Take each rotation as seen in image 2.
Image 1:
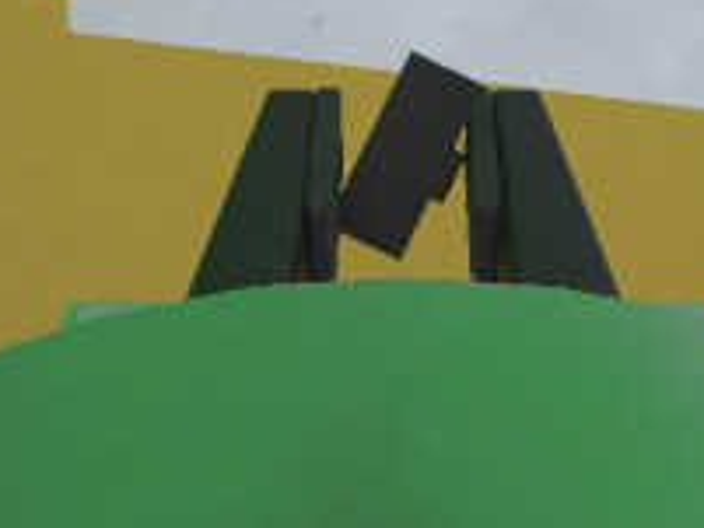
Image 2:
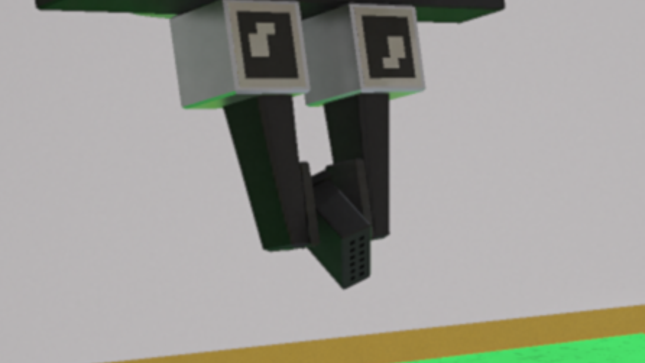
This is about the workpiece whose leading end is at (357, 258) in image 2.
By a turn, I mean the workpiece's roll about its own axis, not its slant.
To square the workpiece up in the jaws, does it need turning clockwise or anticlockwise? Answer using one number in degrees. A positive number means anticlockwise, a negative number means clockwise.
-26

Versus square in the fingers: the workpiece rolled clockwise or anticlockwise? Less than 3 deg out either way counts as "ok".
Anticlockwise
